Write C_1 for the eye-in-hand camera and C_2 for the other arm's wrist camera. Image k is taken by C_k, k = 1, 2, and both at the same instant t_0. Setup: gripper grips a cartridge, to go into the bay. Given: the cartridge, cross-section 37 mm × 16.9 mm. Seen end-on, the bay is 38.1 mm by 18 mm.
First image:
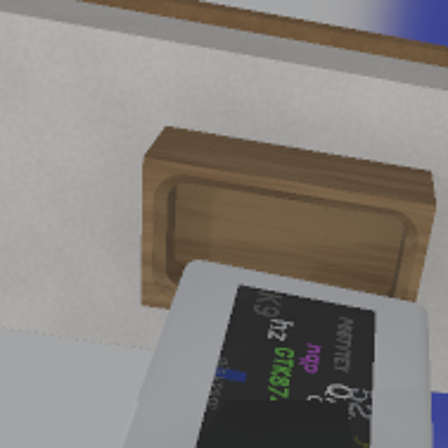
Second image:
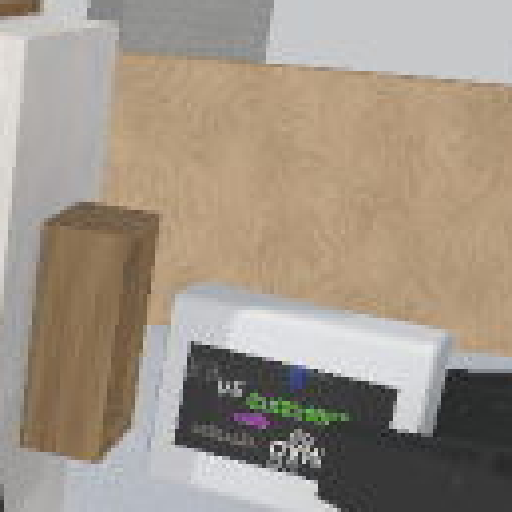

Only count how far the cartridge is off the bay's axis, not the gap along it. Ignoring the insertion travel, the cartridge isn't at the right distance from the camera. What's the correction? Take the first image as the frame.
Bring it closer to the camera.
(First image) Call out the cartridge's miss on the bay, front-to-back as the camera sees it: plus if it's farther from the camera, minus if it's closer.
+5.6 mm
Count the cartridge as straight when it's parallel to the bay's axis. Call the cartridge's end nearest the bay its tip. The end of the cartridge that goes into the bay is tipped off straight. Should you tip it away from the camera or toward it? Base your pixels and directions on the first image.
away
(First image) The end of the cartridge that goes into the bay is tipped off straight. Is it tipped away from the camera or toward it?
toward
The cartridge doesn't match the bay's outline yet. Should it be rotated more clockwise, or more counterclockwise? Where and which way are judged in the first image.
It should be rotated more counterclockwise.
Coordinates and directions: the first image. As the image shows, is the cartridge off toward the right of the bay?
Yes
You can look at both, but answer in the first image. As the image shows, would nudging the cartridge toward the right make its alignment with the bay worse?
Yes
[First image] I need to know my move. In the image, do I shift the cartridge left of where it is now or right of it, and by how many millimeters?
Left of it, 4.9 mm
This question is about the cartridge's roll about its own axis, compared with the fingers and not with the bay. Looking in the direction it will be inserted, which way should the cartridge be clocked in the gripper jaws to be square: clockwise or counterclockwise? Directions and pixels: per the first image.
Counterclockwise
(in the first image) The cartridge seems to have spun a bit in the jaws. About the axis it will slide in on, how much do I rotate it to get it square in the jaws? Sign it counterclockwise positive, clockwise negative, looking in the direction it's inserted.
12°
